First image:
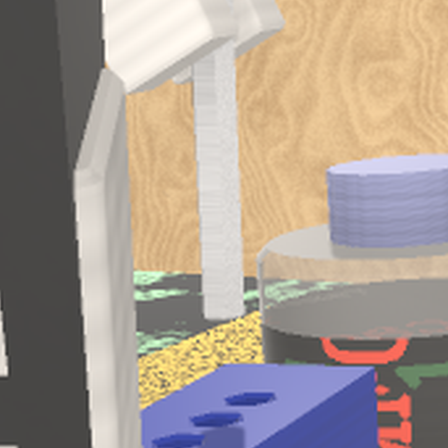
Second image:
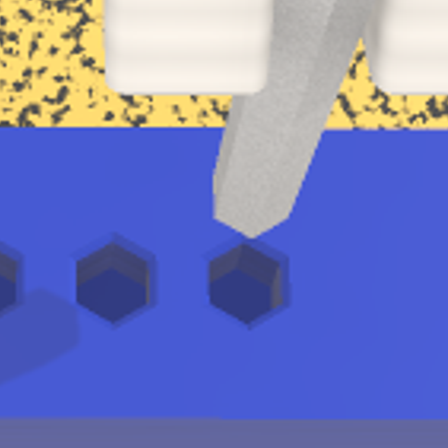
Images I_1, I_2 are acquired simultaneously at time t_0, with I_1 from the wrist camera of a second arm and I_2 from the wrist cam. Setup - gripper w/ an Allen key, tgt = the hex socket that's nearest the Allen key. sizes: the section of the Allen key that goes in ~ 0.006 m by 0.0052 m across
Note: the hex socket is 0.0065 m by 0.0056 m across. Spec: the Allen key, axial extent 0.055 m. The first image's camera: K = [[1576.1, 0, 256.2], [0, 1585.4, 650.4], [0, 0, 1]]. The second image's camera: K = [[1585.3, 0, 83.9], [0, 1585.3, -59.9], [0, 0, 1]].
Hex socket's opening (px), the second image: (245, 280)
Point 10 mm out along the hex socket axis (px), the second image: (257, 238)

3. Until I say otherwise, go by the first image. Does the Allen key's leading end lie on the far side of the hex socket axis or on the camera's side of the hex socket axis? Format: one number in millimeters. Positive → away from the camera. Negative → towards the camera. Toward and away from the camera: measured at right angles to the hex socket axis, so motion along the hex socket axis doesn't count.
0.7
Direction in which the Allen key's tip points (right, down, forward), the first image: [0.04, 0.91, 0.40]
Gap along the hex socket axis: 11.1 mm
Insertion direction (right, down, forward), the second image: [0.00, 0.49, 0.87]
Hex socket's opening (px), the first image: (250, 399)
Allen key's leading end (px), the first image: (223, 316)
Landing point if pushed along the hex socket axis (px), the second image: (236, 248)

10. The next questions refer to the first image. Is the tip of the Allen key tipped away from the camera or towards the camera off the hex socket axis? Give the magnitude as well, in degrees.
Away, 0.9°
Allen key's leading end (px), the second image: (249, 199)
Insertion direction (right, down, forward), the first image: [0.08, 0.92, 0.39]

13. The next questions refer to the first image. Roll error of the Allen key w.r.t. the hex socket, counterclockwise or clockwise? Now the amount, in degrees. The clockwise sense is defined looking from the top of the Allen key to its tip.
Counterclockwise, 0.3°
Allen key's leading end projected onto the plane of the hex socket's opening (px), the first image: (231, 399)
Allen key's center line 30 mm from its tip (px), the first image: (213, 72)

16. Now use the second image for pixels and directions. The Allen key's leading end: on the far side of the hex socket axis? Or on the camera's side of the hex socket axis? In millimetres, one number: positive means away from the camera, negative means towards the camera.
2.3

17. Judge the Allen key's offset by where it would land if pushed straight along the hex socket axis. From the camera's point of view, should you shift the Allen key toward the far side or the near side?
The near side
